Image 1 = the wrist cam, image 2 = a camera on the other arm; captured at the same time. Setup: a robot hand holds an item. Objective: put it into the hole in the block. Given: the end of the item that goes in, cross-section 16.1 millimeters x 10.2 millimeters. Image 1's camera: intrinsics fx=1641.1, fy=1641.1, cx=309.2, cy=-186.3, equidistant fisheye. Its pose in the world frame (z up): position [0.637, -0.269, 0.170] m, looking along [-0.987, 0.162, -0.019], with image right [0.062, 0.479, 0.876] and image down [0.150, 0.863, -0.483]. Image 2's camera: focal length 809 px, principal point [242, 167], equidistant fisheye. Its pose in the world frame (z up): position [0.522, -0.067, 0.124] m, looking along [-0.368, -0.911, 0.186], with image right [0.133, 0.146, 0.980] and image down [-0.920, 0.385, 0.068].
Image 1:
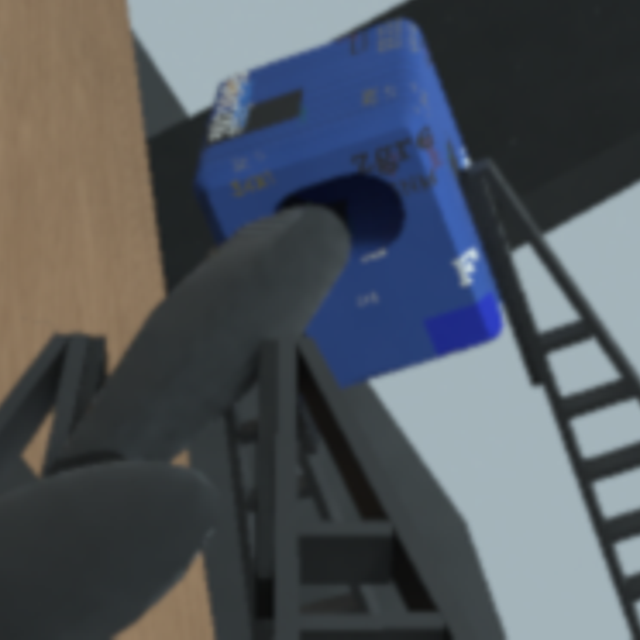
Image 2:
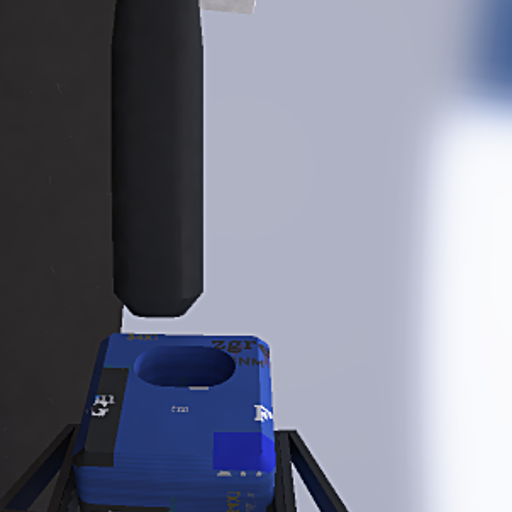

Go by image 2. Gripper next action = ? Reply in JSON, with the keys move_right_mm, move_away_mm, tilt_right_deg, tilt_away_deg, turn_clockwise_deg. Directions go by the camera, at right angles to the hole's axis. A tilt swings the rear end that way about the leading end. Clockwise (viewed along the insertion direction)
{"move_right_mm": 4.4, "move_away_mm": -3.3, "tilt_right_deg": -1, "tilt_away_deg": -17, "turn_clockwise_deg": 0}

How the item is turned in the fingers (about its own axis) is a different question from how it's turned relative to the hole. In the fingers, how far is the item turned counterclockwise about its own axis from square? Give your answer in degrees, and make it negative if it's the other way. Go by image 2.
19

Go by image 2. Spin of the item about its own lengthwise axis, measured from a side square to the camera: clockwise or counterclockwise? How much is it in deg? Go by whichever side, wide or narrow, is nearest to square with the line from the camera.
clockwise, 6°
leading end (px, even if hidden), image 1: [292, 246]
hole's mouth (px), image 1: [337, 221]
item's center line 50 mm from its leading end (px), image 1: [211, 342]
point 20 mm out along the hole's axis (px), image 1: [333, 292]
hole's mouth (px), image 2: [184, 365]
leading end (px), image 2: [158, 312]
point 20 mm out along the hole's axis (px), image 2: [182, 271]
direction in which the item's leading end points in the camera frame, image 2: [-0.01, 0.99, 0.10]
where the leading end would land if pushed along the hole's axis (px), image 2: [160, 355]
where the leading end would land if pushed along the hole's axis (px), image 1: [296, 213]

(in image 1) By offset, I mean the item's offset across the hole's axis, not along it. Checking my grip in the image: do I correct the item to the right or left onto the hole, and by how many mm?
Right, 5.5 mm

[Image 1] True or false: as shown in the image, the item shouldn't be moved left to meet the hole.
True
